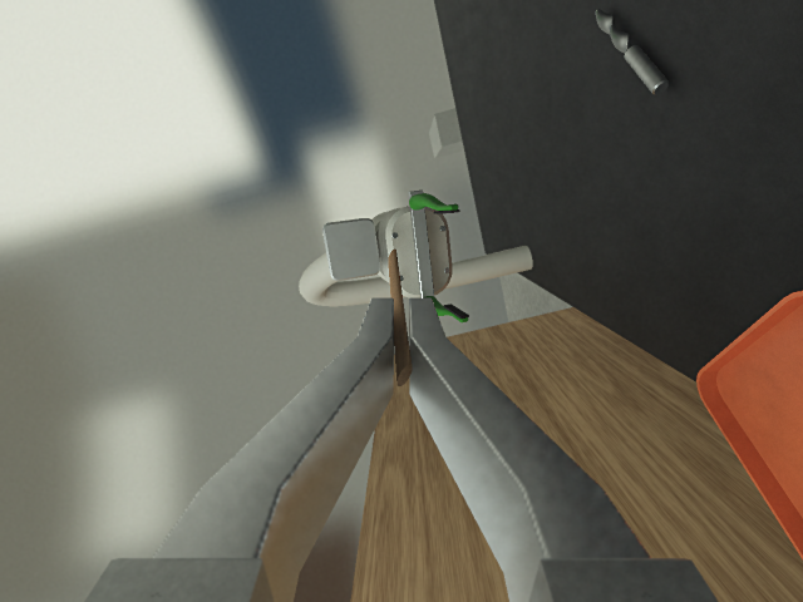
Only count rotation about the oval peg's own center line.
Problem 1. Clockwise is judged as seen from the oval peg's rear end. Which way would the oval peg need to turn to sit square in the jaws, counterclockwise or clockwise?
Counterclockwise

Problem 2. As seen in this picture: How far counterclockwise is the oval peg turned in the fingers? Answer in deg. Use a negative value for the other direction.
-24

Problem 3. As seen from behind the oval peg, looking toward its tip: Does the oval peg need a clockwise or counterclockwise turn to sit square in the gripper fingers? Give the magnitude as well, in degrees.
24° counterclockwise

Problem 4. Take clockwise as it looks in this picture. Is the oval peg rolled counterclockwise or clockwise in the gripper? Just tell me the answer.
Clockwise
